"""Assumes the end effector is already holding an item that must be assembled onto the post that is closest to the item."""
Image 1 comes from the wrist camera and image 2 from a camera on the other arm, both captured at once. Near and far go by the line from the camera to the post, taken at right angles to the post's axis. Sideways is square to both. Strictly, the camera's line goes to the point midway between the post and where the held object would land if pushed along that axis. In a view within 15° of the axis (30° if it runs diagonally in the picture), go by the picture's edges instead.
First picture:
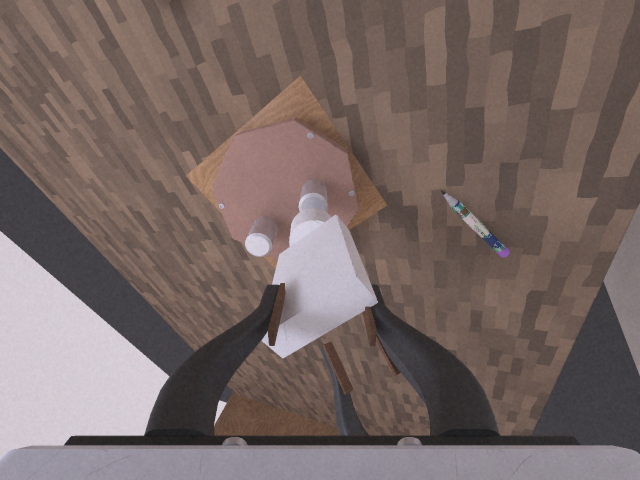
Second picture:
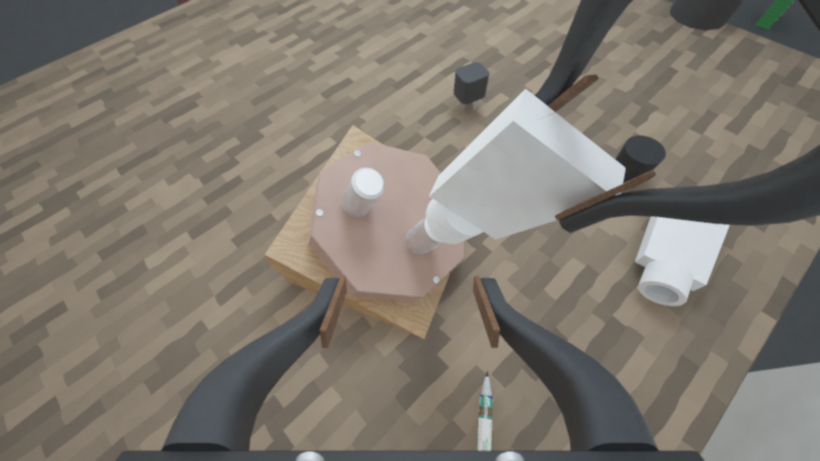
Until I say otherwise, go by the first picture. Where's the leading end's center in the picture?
(313, 229)

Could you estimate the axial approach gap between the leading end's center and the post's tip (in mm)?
21.7

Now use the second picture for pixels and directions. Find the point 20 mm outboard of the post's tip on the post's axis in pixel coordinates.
(456, 215)

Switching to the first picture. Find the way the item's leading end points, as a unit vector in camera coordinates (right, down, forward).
[-0.04, -0.47, 0.88]

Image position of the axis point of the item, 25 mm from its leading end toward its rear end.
(313, 246)

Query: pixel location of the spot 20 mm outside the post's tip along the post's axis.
(312, 218)

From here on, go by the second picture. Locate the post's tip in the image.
(441, 225)

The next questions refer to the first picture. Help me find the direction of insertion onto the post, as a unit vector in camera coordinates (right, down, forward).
[0.00, -0.48, 0.88]

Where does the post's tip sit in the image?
(313, 207)

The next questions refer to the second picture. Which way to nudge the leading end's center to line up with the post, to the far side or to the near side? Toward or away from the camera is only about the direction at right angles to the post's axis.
Far side

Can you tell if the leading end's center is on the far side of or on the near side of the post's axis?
Near side

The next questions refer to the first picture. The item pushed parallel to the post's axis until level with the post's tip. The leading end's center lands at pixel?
(314, 216)

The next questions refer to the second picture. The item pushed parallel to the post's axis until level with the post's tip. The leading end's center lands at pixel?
(433, 230)

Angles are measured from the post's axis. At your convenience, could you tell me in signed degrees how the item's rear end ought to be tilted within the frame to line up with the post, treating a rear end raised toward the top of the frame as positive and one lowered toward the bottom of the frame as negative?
+3°

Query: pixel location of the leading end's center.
(449, 219)

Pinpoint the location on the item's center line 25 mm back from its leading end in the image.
(472, 205)

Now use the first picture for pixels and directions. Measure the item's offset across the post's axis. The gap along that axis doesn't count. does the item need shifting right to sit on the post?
no

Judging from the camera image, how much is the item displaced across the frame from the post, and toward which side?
1.2 mm toward the right
